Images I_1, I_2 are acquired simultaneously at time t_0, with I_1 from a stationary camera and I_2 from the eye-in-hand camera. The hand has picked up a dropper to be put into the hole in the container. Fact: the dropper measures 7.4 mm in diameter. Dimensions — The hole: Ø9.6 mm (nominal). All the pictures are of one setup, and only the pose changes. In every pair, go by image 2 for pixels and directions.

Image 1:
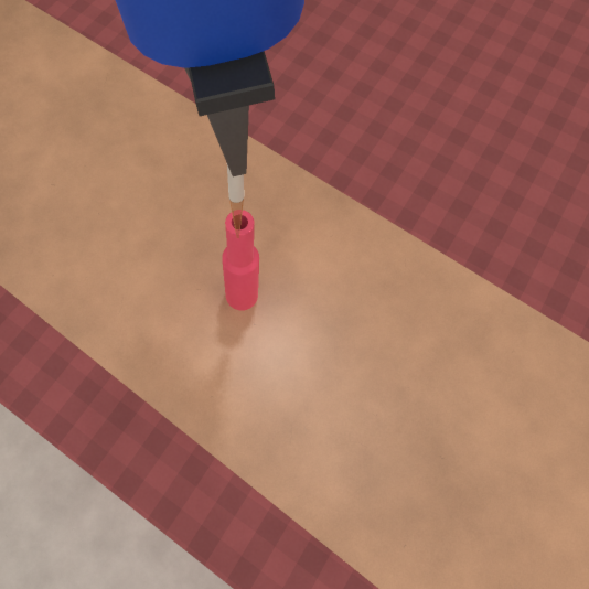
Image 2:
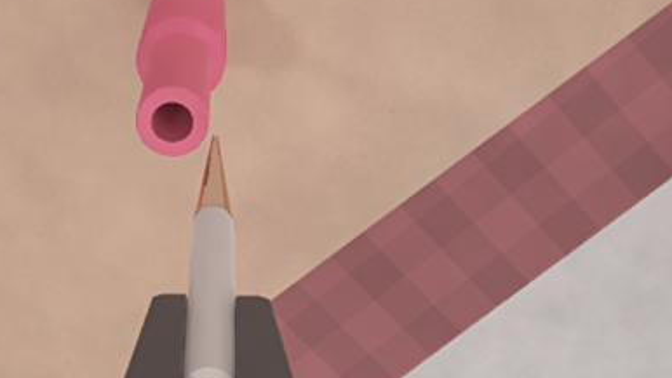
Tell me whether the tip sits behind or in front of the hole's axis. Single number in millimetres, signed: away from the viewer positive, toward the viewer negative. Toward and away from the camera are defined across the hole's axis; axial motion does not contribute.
2.3

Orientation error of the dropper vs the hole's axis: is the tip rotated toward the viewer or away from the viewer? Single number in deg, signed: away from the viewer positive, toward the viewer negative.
0

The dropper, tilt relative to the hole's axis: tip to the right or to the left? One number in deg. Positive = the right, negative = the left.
0
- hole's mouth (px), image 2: (172, 122)

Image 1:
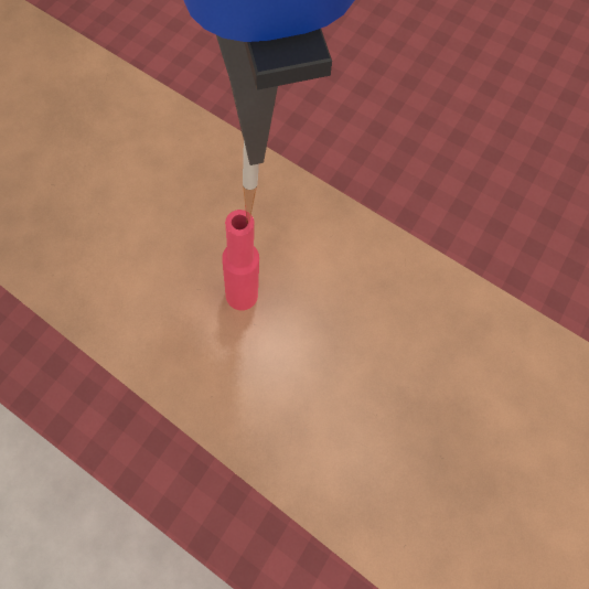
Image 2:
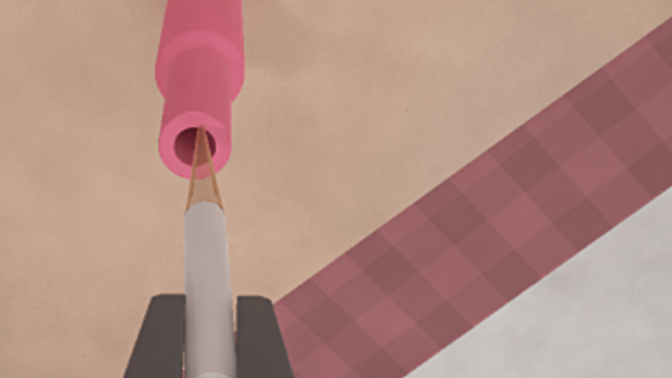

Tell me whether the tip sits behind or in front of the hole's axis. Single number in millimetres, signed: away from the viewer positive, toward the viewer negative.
-4.7

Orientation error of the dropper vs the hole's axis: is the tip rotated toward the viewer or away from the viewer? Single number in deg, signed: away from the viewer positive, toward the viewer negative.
1

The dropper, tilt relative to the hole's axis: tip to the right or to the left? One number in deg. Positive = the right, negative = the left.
-2
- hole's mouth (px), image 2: (194, 146)

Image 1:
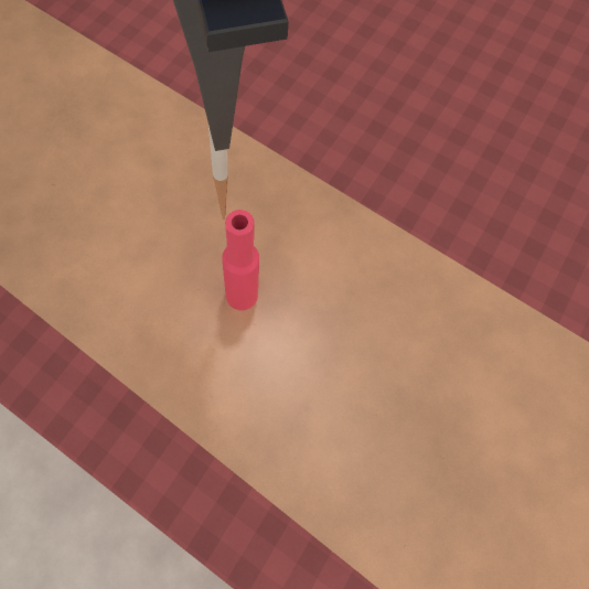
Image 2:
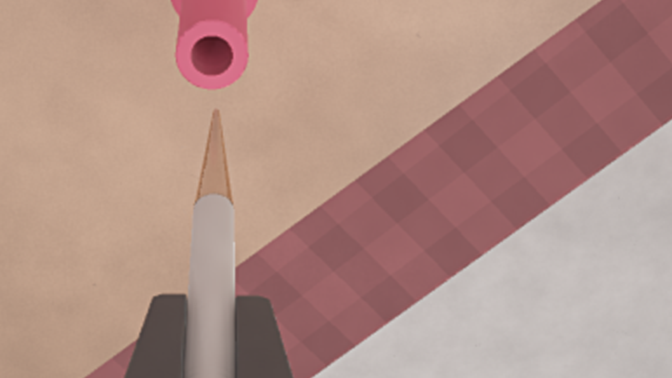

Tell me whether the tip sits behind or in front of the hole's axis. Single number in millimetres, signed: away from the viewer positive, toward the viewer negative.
9.1

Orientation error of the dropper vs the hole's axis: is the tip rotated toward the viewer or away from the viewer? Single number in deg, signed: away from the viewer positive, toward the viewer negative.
0

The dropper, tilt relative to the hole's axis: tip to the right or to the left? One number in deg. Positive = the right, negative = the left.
0
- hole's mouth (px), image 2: (211, 55)

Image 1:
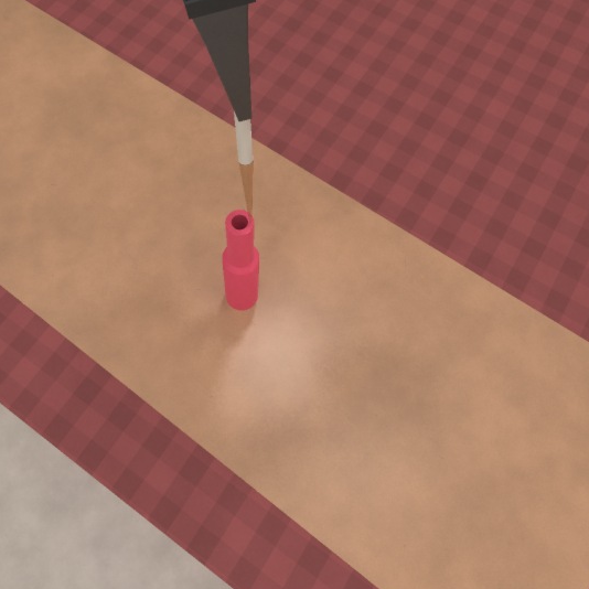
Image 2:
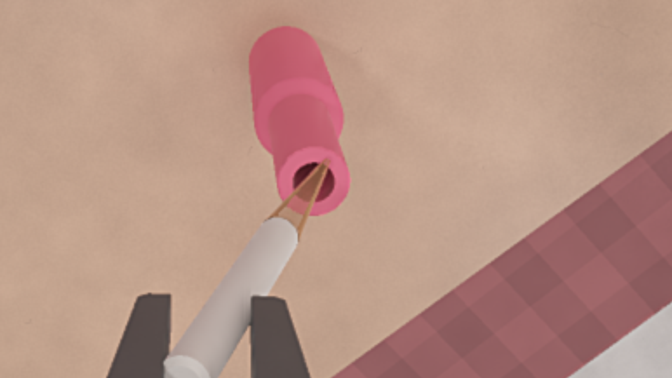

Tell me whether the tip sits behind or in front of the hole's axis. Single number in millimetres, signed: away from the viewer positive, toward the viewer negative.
-4.9

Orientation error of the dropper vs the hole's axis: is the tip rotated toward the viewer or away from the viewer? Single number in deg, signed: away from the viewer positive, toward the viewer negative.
5

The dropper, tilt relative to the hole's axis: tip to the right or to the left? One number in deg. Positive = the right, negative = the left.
15
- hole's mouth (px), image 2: (313, 182)
